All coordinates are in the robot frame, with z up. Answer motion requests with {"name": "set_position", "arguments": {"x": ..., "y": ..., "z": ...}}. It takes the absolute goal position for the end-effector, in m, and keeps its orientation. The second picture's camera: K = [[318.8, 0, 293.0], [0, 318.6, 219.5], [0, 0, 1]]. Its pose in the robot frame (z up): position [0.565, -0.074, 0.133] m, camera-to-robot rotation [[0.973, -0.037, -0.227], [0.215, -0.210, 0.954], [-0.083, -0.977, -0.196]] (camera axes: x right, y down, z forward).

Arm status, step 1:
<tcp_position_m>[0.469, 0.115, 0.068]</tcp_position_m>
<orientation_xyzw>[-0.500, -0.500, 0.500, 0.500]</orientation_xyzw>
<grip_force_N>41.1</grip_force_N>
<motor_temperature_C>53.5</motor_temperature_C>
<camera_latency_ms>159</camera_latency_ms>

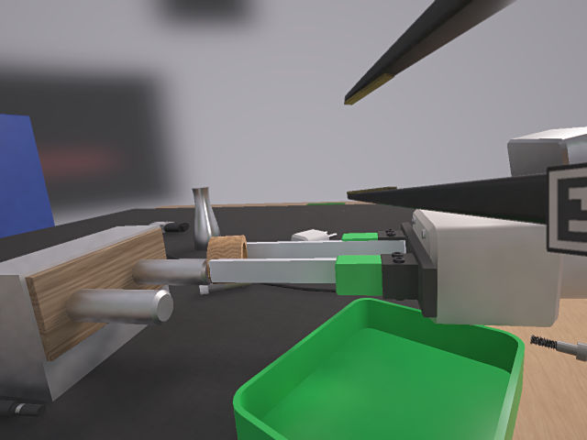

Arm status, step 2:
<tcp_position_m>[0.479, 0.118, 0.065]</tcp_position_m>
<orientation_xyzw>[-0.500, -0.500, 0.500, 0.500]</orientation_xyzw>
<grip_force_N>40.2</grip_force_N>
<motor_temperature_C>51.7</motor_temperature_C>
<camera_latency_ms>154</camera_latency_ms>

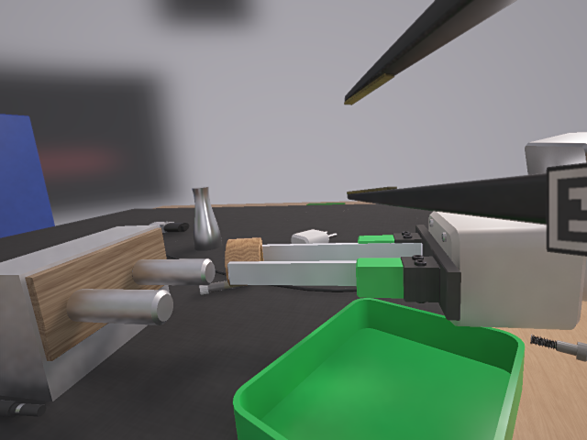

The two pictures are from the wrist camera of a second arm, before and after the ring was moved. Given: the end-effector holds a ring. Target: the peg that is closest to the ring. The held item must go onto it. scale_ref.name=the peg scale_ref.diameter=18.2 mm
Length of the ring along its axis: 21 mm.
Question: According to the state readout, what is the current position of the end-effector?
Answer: [0.479, 0.118, 0.065]
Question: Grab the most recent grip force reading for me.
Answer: 40.2 N
